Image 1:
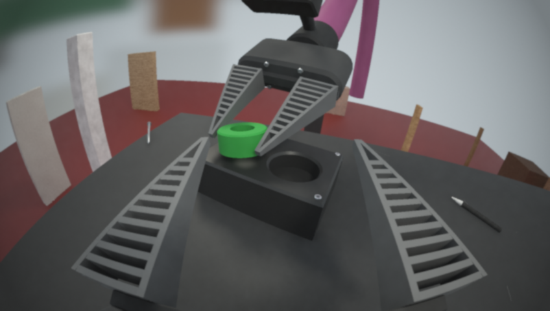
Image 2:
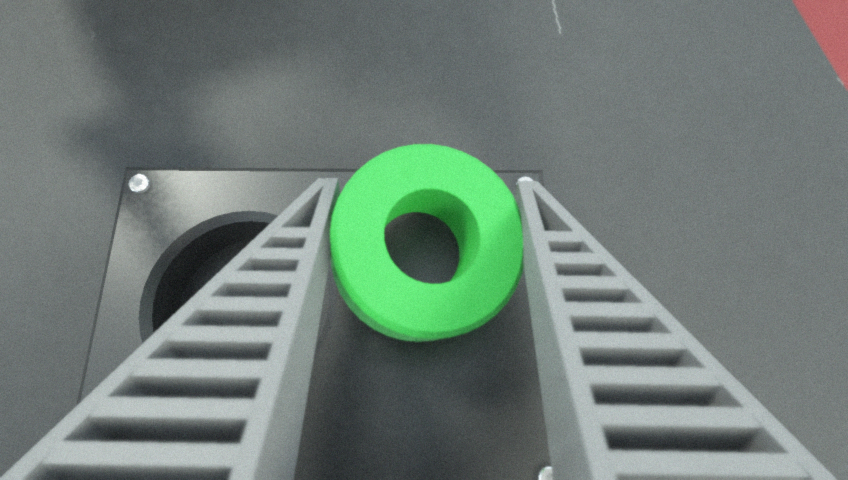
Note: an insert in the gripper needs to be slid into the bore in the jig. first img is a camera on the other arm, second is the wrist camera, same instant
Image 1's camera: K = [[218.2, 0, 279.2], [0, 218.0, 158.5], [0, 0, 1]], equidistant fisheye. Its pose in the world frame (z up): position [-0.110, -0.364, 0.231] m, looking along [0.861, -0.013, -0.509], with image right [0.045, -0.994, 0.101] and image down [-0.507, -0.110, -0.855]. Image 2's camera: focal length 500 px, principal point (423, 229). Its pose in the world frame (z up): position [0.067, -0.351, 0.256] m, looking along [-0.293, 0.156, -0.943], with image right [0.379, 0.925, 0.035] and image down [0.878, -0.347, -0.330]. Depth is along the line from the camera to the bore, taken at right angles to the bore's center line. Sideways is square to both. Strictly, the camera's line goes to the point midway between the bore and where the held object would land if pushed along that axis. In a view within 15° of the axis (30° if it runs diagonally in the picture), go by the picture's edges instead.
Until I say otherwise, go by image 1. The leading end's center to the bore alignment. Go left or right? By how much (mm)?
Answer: right, 41 mm
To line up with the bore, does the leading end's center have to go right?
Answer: yes
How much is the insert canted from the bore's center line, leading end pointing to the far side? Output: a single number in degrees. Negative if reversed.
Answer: -7.6
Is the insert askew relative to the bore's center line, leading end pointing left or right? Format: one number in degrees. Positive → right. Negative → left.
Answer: 5.7
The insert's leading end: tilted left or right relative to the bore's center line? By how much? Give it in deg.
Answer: right, 5.7 degrees
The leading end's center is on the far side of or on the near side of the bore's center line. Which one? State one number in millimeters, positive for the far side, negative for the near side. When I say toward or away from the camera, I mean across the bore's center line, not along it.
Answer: 8
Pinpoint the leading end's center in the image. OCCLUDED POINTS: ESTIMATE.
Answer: (243, 148)
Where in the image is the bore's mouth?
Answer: (294, 165)
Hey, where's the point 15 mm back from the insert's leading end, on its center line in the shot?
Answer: (242, 129)
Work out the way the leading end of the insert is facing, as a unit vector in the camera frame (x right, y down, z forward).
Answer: [0.00, 0.92, 0.39]
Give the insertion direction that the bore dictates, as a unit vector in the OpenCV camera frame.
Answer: [-0.10, 0.85, 0.51]
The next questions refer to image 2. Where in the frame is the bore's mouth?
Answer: (238, 301)
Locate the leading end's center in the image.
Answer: (418, 252)
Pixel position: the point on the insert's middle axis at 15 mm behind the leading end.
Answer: (431, 236)
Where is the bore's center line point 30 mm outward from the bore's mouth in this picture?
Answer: (183, 266)
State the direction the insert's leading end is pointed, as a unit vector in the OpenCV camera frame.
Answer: [-0.18, 0.25, 0.95]
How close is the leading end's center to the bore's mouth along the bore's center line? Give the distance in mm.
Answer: 6 mm
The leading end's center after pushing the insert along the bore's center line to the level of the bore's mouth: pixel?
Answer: (417, 260)
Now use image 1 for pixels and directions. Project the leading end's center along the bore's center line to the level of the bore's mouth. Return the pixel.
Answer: (243, 155)
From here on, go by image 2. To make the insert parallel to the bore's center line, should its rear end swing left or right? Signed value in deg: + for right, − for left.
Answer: -4.5
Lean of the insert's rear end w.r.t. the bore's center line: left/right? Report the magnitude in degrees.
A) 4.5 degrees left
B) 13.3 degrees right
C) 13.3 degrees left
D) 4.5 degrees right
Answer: D
